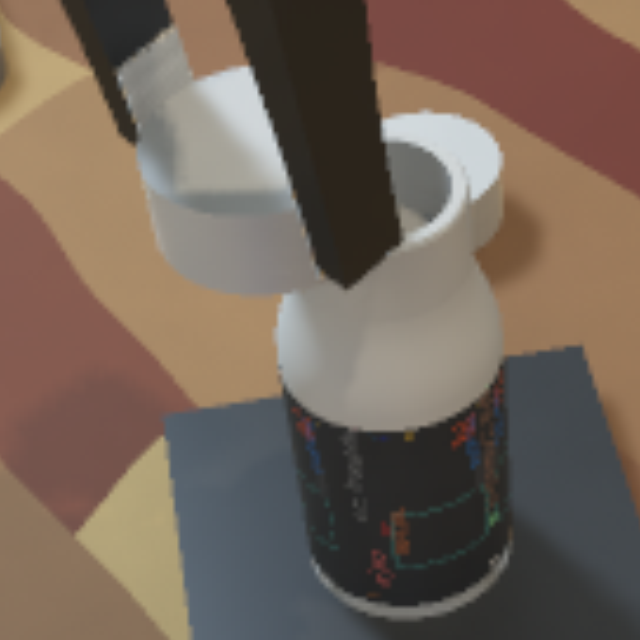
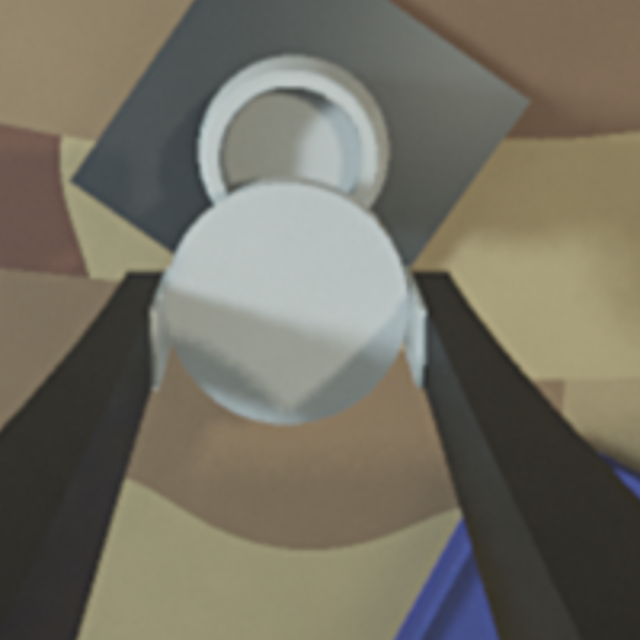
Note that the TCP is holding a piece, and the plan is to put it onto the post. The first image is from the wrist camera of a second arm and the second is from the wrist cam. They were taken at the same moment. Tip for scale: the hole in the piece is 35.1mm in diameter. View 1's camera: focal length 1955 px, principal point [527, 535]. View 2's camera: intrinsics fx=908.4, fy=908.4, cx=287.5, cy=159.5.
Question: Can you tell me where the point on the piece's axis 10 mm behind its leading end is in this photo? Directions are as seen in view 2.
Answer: [288, 296]
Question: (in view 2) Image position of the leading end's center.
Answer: [291, 285]
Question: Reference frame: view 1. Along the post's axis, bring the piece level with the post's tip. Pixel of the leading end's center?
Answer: [280, 254]
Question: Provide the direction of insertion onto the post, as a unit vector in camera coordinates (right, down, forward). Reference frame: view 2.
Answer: [0.02, -0.05, 1.00]
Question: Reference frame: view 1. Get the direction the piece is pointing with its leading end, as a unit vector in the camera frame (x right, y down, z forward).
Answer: [0.05, 0.66, 0.75]
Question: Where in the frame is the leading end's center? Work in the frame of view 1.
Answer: [274, 217]
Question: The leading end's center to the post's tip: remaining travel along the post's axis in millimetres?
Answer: 8.0 mm
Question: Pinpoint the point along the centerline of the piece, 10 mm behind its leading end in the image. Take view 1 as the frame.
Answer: [265, 168]
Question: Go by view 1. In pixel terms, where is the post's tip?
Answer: [373, 189]
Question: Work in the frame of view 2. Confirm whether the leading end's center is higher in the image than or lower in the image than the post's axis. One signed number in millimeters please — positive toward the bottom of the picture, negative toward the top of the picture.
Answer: 22.2
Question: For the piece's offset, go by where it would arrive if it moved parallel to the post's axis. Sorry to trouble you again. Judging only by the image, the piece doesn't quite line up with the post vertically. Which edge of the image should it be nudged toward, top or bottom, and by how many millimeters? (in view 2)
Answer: Top, 22.2 mm
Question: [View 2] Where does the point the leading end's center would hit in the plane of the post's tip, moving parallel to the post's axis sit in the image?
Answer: [291, 277]
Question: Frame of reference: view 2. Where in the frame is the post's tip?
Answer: [290, 158]
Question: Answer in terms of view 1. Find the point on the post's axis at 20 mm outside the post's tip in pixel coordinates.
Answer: [363, 93]
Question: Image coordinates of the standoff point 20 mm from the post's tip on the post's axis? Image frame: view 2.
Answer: [288, 165]
